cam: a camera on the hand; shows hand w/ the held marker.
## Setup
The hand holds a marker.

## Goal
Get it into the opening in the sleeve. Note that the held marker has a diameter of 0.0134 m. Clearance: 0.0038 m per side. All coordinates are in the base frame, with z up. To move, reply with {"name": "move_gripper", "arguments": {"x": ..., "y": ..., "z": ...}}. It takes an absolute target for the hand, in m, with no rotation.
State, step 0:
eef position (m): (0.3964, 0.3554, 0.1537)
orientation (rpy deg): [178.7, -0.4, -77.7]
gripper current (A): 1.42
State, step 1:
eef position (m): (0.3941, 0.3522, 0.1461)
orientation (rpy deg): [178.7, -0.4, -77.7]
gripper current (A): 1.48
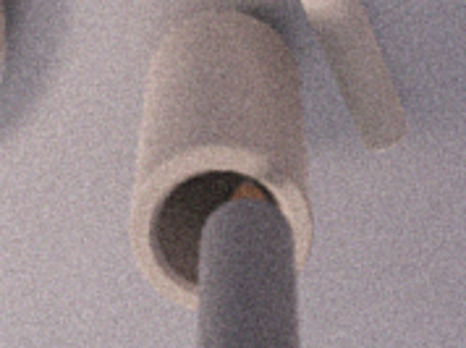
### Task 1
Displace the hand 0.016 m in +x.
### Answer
{"name": "move_gripper", "arguments": {"x": 0.4101, "y": 0.3522, "z": 0.1461}}

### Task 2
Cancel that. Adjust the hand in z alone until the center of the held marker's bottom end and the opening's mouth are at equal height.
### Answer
{"name": "move_gripper", "arguments": {"x": 0.3941, "y": 0.3522, "z": 0.1450}}
